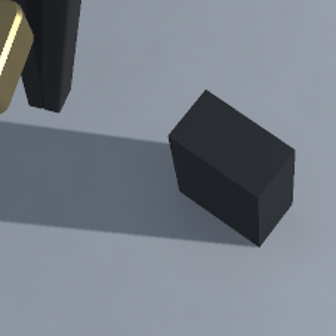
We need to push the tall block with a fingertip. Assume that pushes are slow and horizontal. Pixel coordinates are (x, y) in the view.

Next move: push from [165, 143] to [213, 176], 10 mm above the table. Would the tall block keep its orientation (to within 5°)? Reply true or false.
true
